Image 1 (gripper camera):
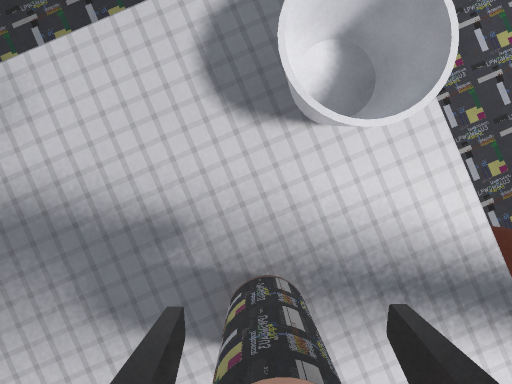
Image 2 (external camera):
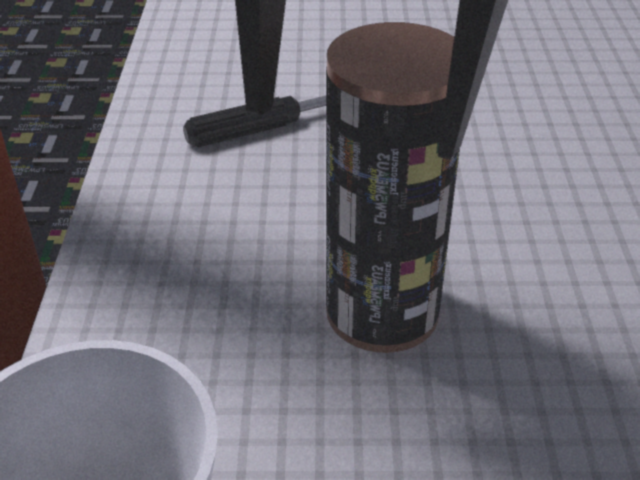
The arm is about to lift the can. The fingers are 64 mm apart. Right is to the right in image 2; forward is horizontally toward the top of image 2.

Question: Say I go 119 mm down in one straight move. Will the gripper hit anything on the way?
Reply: Yes
